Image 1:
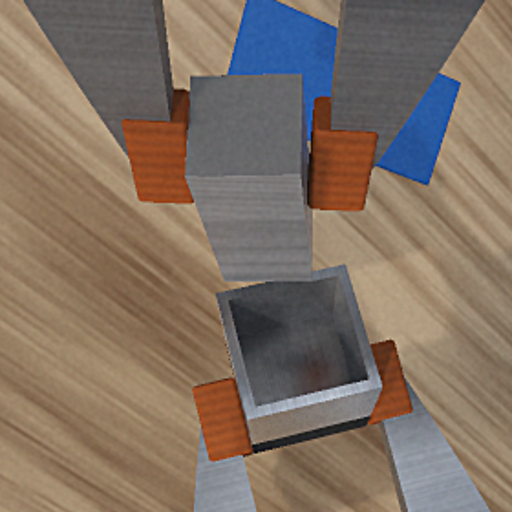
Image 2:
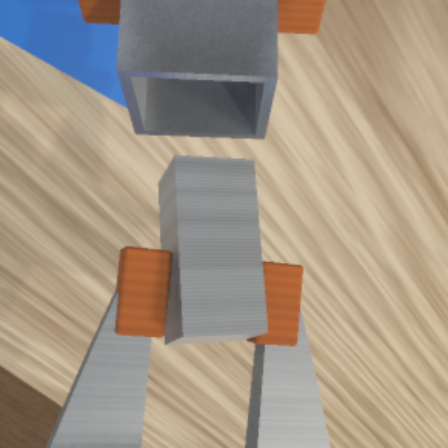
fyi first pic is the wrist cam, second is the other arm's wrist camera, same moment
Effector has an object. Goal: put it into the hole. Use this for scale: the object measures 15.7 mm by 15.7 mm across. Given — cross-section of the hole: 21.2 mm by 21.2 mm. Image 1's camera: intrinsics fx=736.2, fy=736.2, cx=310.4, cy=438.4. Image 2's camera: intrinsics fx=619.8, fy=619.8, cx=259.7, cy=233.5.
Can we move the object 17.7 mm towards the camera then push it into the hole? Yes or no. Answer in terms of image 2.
No. Tilt the object's back end 4.9° left, pivoting on its leading end. Roll it 15.5° counterclockwise, as seen from its back end. Then make that move, and guide it straight in.
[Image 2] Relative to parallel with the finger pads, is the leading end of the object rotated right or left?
Left
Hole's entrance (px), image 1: (297, 339)
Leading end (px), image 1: (269, 240)
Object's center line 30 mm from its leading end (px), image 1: (247, 139)
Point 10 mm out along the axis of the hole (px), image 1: (299, 317)
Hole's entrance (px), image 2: (199, 108)
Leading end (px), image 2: (204, 171)
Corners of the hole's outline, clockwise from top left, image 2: (130, 76), (264, 82), (255, 135), (144, 130)
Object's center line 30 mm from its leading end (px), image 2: (213, 321)
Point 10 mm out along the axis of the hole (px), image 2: (197, 162)
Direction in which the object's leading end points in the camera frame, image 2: [-0.08, -0.97, 0.24]
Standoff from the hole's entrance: 5.2 mm
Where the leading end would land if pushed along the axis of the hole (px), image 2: (205, 147)
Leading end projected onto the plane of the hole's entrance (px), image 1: (269, 254)
